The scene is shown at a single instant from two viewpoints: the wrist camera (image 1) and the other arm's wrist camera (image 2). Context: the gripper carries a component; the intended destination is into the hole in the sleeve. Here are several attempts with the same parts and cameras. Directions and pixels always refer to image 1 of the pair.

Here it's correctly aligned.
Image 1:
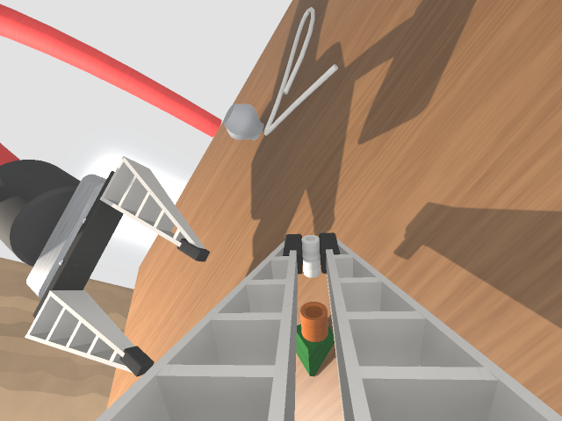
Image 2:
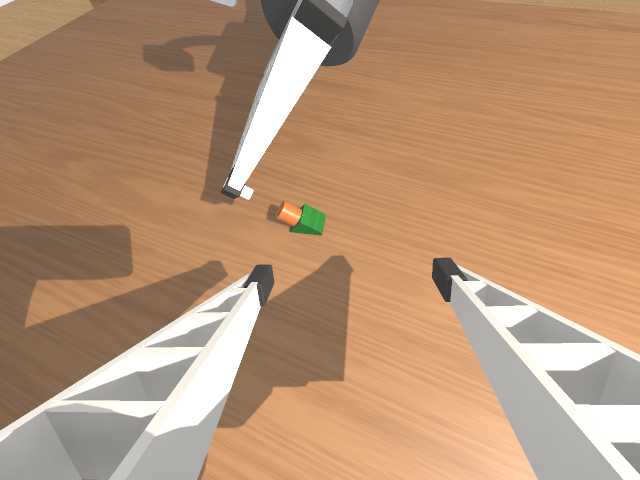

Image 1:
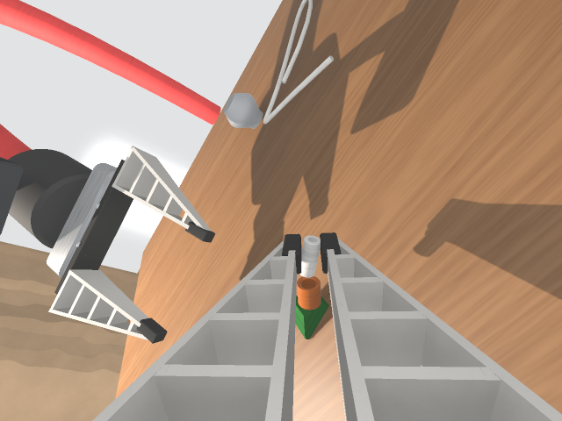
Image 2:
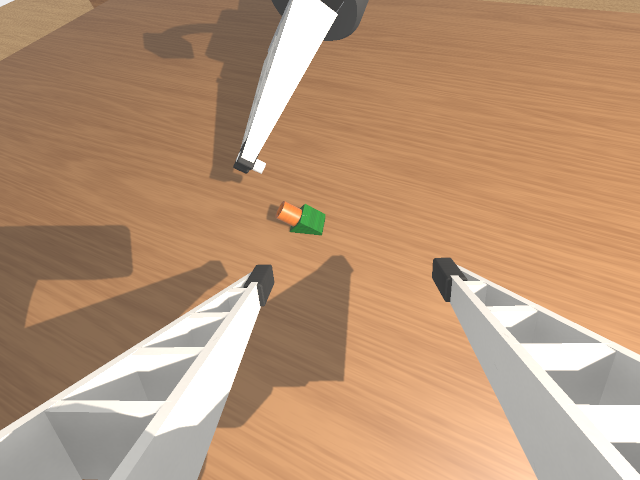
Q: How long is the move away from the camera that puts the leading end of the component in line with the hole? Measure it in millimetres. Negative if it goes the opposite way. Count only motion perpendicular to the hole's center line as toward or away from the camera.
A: +19.5
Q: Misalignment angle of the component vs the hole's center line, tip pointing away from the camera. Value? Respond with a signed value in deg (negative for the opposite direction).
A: +1
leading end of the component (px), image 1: (306, 272)
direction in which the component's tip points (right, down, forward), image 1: [-0.12, 0.90, 0.42]

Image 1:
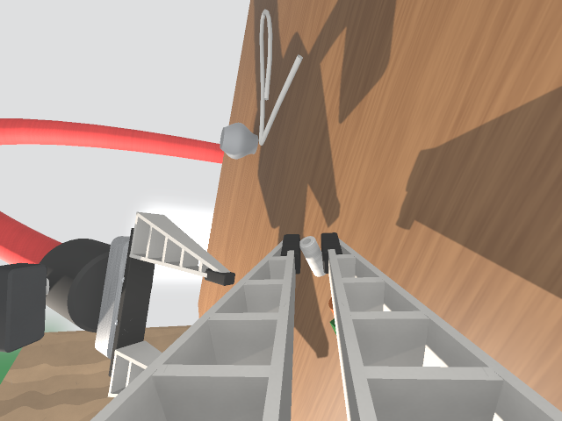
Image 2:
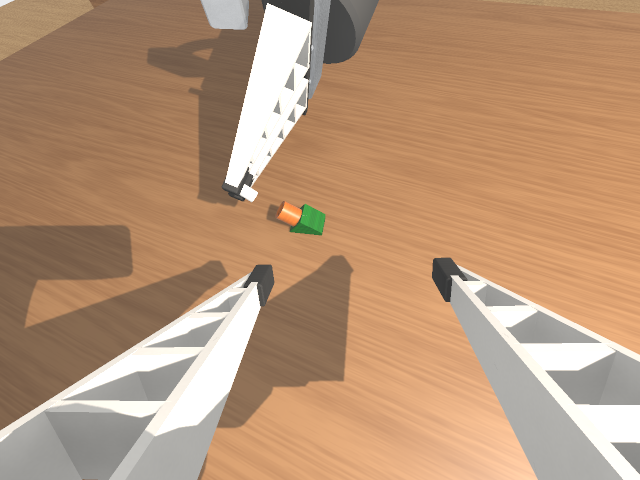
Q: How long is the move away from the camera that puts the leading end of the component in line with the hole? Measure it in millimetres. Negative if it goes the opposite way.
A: -1.1
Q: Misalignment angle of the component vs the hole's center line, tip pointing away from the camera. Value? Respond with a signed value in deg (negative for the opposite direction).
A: +5
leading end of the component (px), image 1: (321, 270)
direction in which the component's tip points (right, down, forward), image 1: [0.42, 0.81, 0.40]

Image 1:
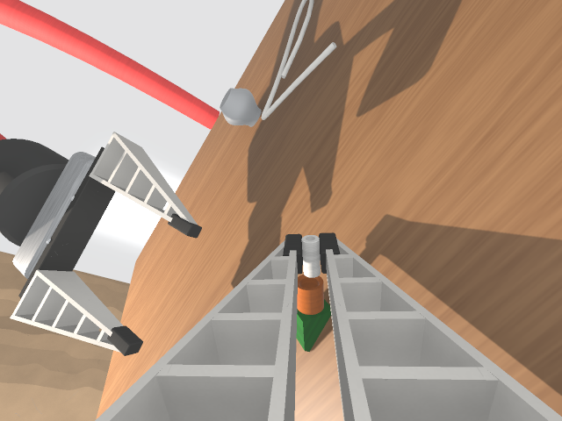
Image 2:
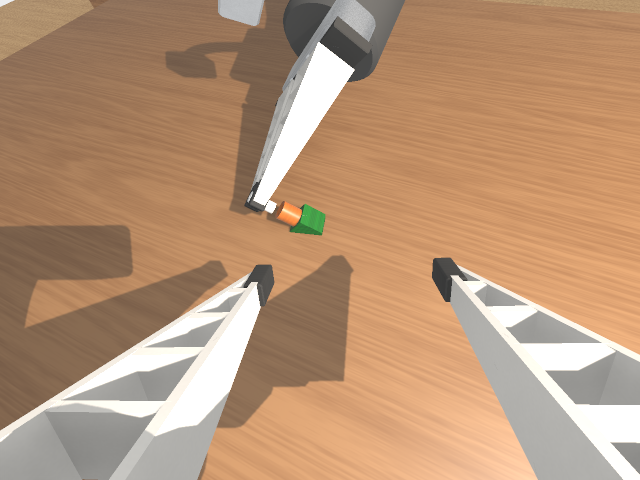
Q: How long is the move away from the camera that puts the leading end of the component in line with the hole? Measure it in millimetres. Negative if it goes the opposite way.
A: -1.1
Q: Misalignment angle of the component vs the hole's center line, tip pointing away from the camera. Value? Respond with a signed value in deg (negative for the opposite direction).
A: 0
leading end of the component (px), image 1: (312, 272)
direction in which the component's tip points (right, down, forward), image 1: [0.08, 0.93, 0.35]
